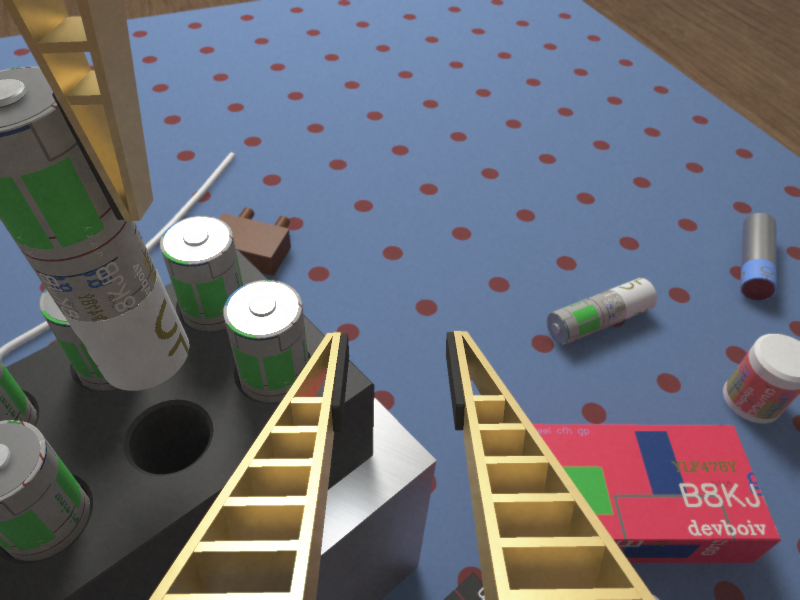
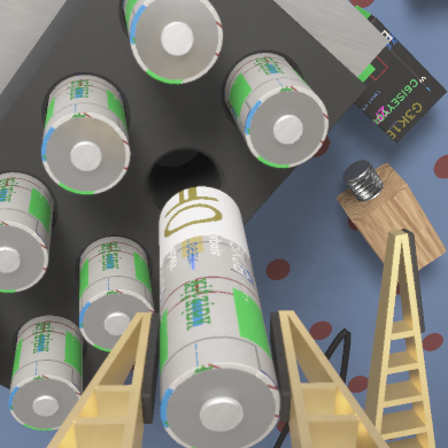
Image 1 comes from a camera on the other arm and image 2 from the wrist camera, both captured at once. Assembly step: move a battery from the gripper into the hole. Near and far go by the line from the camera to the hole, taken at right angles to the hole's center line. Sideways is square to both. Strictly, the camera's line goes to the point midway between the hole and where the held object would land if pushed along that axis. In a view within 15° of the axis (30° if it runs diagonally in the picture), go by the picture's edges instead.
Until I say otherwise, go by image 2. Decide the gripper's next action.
Swing the battery's tail end 5° right, pivoting on its tip. Move the battery 1 mm left and 4 mm away from the camera. Then slide it straight in.
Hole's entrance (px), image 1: (169, 436)
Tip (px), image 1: (146, 355)
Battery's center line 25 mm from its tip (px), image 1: (107, 285)
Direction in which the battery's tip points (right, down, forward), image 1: [0.04, 0.67, 0.74]
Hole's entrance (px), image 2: (185, 185)
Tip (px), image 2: (200, 223)
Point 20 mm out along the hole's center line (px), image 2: (193, 216)
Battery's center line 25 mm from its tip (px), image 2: (206, 275)
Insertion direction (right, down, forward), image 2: [-0.15, -0.51, 0.84]
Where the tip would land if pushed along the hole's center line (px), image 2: (186, 173)
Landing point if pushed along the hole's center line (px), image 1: (175, 424)
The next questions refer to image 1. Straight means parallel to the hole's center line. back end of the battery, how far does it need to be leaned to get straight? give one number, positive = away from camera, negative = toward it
-3°
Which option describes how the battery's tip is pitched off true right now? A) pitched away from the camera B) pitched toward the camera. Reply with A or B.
B
